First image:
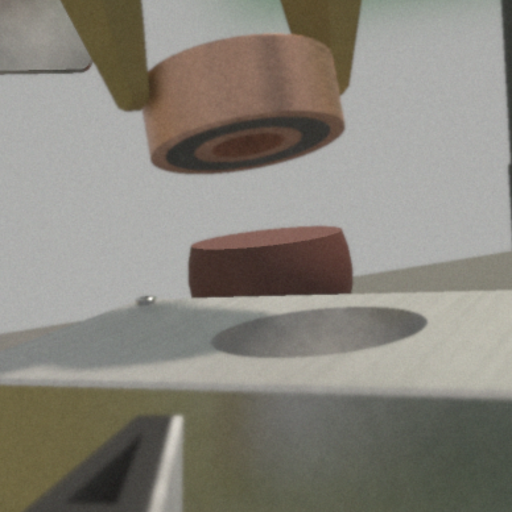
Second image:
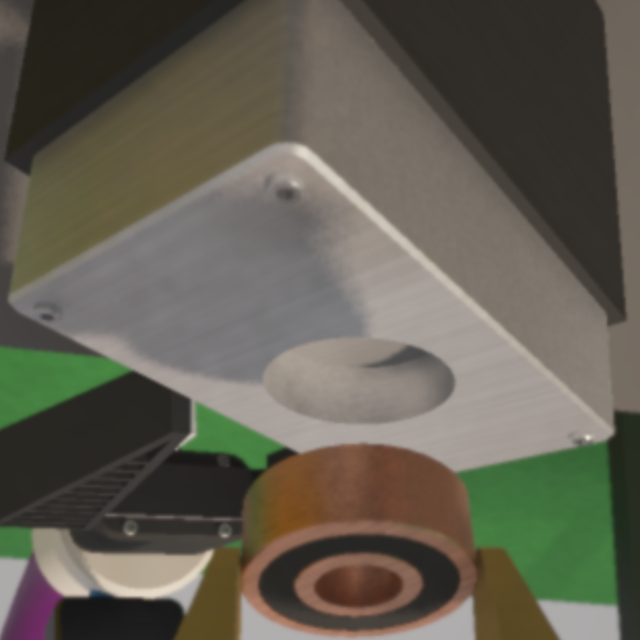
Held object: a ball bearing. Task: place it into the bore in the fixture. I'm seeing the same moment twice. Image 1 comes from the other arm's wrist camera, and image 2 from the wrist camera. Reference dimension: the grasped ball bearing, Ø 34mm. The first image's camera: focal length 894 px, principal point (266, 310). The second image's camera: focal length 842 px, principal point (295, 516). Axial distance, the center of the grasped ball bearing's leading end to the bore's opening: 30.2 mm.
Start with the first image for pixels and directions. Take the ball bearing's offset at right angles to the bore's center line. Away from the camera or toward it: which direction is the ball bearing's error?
Away from the camera.
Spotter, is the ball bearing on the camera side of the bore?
No
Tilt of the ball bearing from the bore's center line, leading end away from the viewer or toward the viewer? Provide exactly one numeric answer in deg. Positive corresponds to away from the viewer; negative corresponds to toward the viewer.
-16
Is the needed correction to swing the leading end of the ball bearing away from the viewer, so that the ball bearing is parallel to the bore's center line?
Yes
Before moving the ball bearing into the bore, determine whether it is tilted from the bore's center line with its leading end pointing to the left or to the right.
Right
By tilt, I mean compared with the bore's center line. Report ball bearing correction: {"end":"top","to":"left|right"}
{"end":"top","to":"right"}
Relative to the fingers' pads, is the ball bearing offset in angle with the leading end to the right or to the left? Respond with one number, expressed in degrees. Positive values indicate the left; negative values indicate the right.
0
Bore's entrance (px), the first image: (318, 329)
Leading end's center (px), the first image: (248, 145)
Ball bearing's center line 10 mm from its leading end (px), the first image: (238, 90)
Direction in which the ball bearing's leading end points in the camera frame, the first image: [0.17, 0.98, -0.09]
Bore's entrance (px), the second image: (358, 385)
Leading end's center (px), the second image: (355, 513)
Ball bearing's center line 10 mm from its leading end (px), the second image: (357, 570)
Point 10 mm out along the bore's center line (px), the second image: (356, 436)
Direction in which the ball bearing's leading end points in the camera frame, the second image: [0.00, -0.83, 0.55]
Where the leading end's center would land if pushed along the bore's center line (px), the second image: (360, 336)
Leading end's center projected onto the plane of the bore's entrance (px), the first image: (267, 316)
